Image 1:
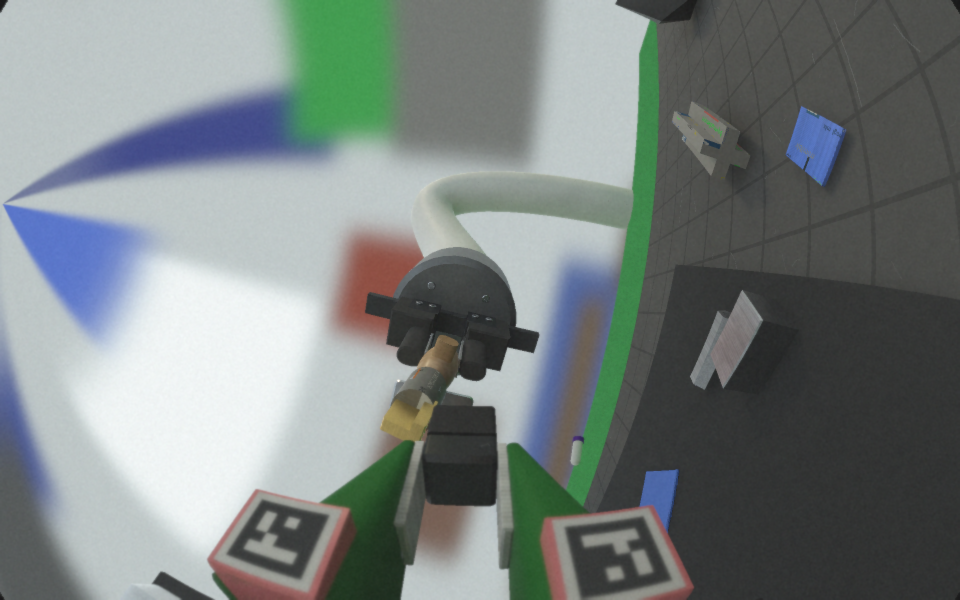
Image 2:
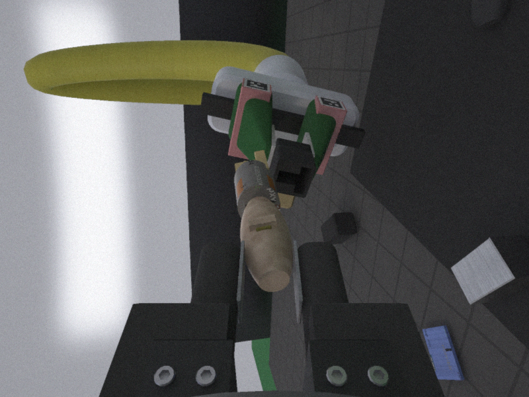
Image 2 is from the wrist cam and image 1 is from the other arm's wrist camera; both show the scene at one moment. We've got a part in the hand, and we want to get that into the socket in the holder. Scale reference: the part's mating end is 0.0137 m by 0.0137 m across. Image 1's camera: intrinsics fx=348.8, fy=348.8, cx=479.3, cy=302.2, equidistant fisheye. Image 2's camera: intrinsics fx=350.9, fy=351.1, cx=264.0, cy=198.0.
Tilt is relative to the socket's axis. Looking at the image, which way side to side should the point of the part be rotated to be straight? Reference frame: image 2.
Right

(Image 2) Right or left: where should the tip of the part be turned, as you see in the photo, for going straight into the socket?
right

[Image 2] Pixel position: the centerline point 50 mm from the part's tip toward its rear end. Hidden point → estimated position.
[266, 242]

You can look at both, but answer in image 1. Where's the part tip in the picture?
[400, 432]

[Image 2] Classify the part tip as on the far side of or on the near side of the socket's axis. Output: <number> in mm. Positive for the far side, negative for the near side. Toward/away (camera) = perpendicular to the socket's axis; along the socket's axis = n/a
-10.2

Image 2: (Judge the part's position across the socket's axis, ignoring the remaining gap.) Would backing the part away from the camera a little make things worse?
No

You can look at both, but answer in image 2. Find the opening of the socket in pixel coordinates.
[292, 179]

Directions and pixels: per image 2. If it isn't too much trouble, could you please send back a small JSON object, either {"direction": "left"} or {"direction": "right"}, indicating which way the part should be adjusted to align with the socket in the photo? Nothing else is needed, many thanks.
{"direction": "right"}

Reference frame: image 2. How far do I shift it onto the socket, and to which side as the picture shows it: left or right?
18.8 mm to the right

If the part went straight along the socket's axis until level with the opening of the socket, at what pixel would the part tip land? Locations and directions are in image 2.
[250, 161]

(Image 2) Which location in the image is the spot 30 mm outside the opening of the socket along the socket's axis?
[298, 217]

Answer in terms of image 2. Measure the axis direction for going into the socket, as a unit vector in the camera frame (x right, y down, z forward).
[-0.01, -0.56, 0.83]

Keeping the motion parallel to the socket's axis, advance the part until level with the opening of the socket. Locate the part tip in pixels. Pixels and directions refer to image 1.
[398, 438]

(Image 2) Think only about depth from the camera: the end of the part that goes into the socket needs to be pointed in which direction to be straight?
Away from the camera

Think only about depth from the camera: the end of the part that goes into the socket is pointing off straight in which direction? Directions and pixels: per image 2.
Toward the camera

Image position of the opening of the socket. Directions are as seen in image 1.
[464, 430]

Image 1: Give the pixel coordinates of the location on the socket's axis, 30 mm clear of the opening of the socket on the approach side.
[468, 384]

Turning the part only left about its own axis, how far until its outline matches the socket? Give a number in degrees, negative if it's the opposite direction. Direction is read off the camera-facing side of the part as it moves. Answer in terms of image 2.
-22

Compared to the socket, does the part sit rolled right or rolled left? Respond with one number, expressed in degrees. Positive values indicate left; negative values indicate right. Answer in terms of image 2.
22

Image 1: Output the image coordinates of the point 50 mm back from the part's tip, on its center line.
[438, 367]

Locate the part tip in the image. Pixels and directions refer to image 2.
[250, 165]

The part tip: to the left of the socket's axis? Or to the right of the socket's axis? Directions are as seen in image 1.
Left
